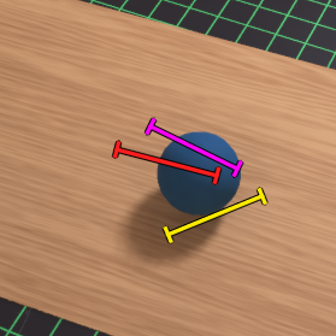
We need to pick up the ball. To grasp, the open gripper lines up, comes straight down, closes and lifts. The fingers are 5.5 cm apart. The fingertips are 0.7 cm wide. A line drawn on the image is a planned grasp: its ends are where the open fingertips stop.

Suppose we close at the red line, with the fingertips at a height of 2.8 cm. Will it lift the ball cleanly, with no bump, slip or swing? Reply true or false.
false
